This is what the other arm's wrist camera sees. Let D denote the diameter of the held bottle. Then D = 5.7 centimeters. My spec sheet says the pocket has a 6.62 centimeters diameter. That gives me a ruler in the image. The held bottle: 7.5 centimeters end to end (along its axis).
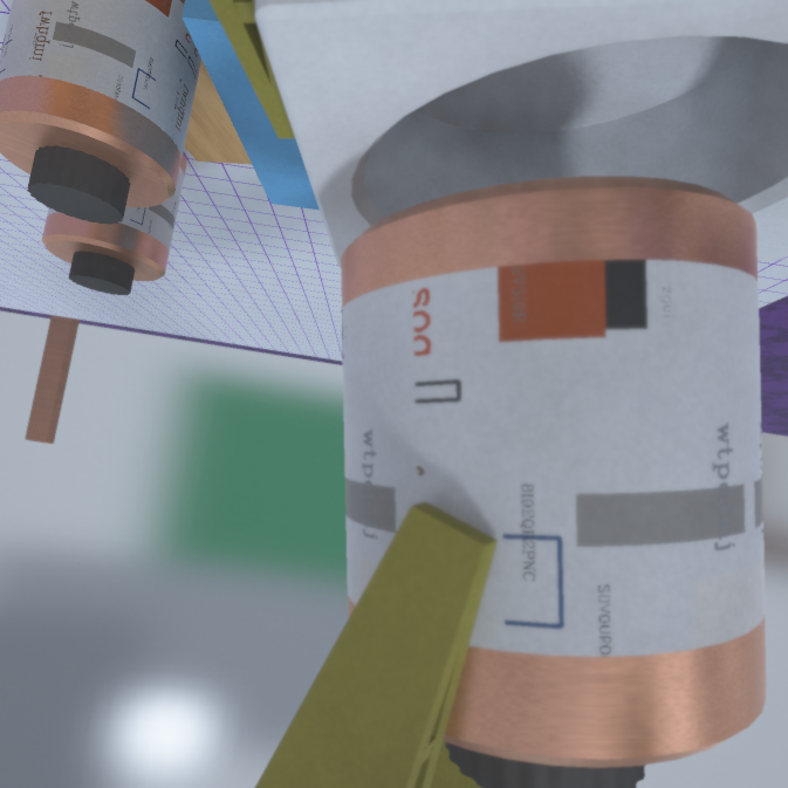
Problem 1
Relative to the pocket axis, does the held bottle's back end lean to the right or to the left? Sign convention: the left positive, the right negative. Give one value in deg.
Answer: 0

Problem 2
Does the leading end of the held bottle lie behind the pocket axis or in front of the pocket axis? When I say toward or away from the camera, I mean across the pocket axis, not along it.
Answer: in front

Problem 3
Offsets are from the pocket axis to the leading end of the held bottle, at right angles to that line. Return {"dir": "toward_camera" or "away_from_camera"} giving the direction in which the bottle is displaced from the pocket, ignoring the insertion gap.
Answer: {"dir": "toward_camera"}

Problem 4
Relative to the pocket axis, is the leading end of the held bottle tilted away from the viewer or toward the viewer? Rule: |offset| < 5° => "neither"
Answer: neither
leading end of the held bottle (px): [530, 246]
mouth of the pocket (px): [578, 189]
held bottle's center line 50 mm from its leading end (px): [538, 581]
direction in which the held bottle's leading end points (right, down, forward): [-0.02, -1.00, 0.00]
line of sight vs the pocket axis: 68°
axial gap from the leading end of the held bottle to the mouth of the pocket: 10 mm
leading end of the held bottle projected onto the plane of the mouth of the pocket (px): [529, 182]
